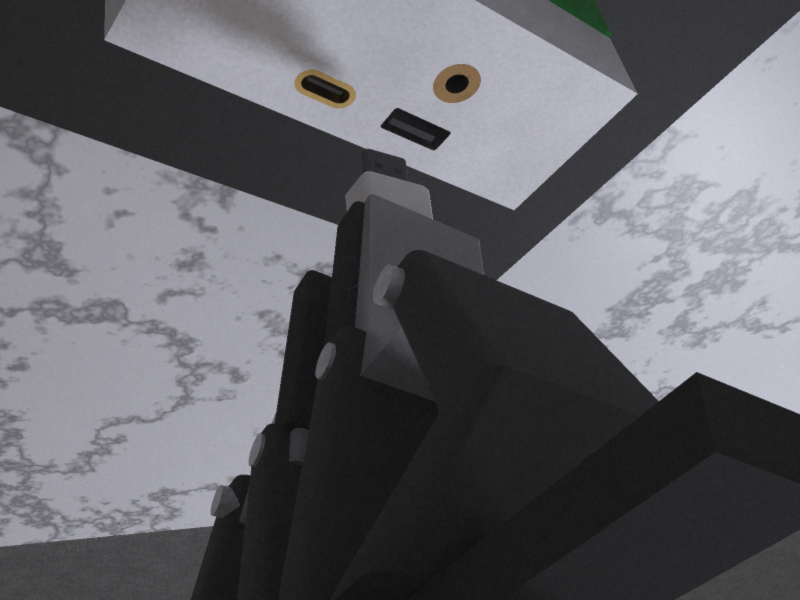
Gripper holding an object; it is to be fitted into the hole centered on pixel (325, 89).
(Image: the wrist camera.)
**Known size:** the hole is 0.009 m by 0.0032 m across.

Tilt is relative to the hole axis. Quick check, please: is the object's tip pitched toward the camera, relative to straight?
Yes
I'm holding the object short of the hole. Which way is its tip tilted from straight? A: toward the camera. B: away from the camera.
A
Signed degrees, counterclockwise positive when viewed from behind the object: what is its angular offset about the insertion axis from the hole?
+7.7
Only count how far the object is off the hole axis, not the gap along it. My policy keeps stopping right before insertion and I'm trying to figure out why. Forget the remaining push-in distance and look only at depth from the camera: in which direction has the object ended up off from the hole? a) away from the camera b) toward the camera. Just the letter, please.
a
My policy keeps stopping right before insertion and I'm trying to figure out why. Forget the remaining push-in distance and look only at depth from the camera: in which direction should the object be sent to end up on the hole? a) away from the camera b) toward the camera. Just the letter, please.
b
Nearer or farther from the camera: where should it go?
nearer
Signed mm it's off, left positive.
-6.9 mm
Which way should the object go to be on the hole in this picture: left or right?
left
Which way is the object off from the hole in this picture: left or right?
right
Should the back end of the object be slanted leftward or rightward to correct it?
It should be slanted rightward.
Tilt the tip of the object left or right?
Left
